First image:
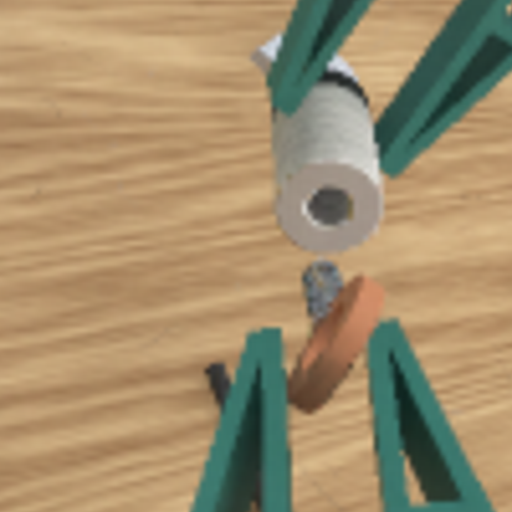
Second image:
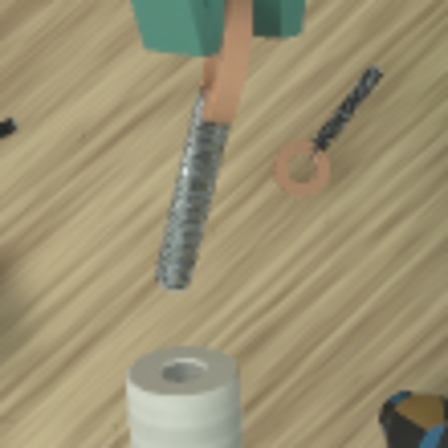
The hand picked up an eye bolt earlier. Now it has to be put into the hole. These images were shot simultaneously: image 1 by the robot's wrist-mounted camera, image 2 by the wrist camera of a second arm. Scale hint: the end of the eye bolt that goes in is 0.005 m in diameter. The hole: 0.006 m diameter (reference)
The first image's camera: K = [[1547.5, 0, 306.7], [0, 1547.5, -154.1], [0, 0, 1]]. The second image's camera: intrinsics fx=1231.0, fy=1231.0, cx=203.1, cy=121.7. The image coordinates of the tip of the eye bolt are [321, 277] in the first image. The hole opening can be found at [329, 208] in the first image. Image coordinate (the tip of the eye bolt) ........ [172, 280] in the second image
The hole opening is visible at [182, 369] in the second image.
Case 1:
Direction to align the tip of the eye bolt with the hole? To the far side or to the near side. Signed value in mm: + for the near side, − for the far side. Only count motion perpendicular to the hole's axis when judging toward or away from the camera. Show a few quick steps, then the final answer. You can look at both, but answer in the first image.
The first image: tip at [321, 277], hole at [329, 208]
The second image: tip at [172, 280], hole at [182, 369]
Let g be the gap along the axis, d the offset away from the first image's camera, and s the offset to the right in the first image
s ≈ -1.8 mm
In the first image it looks 8.6 mm out along the axis: 0.53 g + 0.85 d + 0.01 s = 8.6
In the second image it looks 11.6 mm out along the axis: 0.89 g + 0.35 d - 0.28 s = 11.6
Solving: g = 11.2 mm, d = 3.1 mm
So: 3.1
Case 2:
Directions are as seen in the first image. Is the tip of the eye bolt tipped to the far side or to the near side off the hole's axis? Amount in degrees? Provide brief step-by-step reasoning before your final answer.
If it were straight, the eye bolt would be seen about 34° from end-on
It's seen about 11° from end-on
Its rear end leans 34 - 11 = 23° to the near side, so its tip points to the far side
So: 23° to the far side
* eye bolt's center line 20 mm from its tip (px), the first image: [328, 312]
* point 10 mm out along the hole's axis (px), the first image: [333, 249]
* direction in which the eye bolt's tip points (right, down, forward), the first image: [-0.03, 0.08, 1.00]
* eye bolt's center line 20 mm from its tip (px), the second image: [201, 159]
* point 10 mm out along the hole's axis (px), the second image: [178, 299]
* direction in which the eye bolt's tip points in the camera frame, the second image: [-0.19, 0.81, 0.55]
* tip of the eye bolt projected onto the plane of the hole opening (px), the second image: [177, 357]
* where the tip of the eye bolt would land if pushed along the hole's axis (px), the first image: [317, 230]
